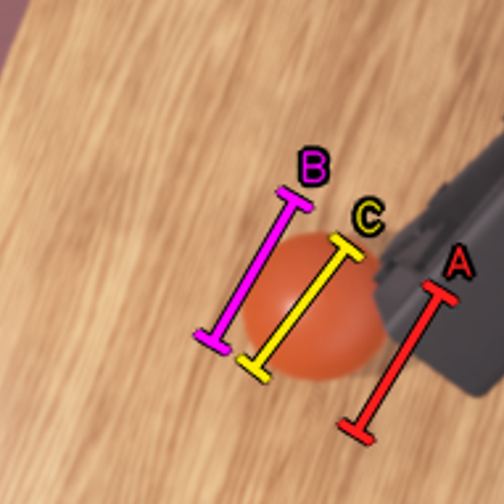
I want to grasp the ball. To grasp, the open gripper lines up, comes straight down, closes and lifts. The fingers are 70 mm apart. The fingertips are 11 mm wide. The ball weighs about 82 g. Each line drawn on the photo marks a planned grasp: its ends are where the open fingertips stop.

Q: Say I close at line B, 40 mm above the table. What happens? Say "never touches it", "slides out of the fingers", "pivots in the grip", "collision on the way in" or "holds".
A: slides out of the fingers
